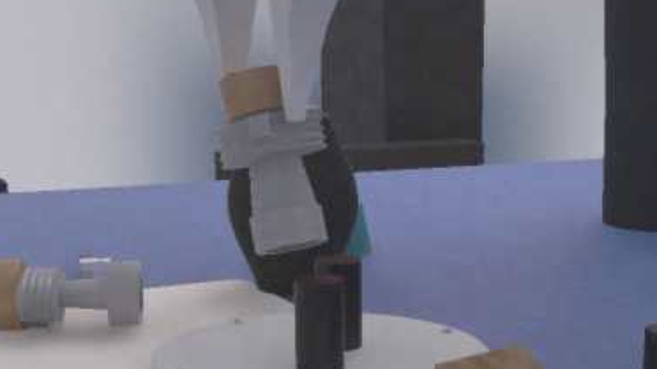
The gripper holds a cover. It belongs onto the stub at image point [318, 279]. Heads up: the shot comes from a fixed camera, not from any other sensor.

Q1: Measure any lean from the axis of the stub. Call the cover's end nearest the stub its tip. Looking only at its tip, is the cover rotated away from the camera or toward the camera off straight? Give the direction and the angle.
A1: Toward the camera, 17°
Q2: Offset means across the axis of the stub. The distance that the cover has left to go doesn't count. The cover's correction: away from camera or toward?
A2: Toward the camera.
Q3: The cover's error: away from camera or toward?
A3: Away from the camera.
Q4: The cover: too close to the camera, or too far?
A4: Too far
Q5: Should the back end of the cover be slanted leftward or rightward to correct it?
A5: It should be slanted rightward.
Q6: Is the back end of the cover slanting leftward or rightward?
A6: It slants leftward.
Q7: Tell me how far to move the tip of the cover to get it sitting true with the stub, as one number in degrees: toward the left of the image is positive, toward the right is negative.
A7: 10°
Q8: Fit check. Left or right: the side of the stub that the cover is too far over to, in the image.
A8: Left
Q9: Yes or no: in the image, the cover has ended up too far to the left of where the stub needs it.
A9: Yes
